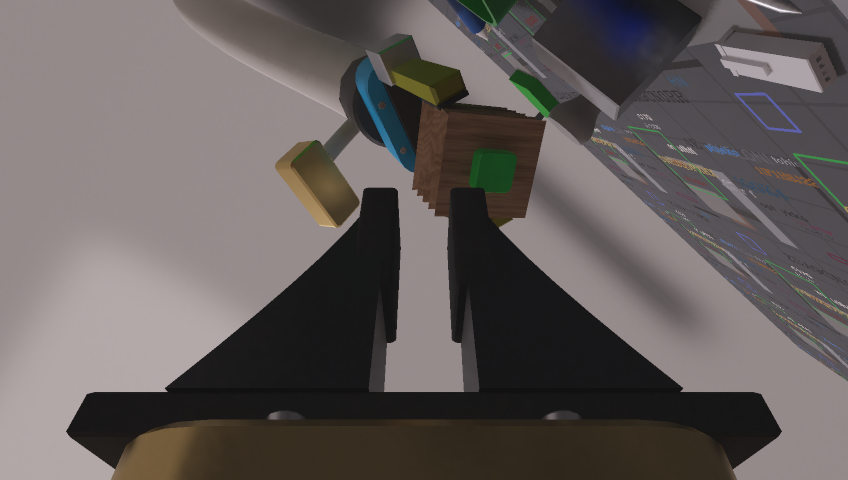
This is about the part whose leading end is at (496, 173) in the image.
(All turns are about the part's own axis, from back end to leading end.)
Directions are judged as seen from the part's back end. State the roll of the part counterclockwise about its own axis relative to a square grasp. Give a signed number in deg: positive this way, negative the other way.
32
